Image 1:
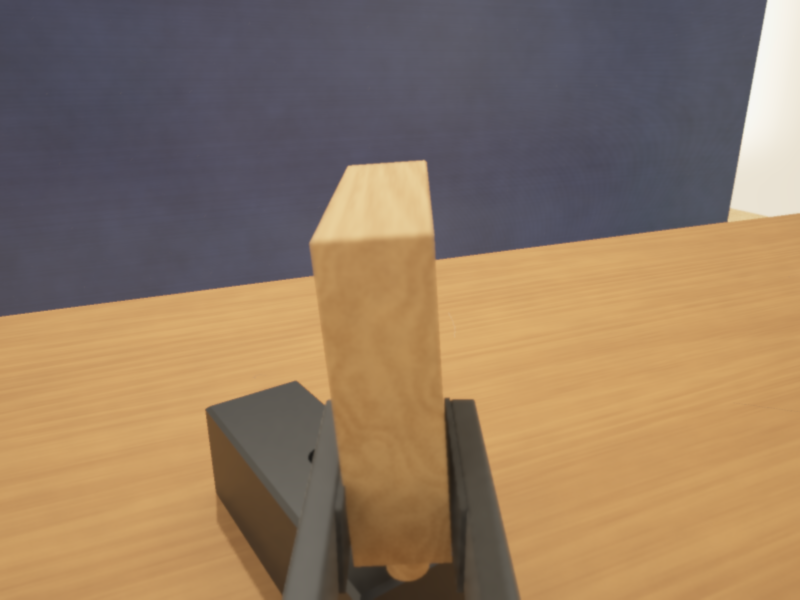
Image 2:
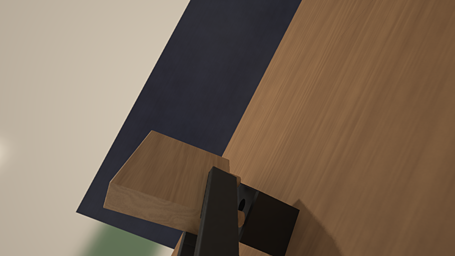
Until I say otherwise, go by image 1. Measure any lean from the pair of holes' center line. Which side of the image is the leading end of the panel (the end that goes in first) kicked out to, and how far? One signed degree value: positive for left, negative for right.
-4°
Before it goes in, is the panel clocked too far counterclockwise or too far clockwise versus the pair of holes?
clockwise
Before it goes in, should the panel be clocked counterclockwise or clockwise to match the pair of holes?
counterclockwise
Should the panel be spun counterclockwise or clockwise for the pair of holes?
Counterclockwise
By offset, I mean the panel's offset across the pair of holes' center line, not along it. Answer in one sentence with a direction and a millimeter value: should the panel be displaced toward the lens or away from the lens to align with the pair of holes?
It should be displaced 12.8 mm away from the lens.
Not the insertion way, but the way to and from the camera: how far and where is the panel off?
12.8 mm too close to the camera
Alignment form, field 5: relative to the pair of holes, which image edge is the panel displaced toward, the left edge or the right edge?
Right edge
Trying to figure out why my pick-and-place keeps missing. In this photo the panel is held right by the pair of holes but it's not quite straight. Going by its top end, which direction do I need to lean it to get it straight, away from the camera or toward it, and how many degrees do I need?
Away from the camera, 3°
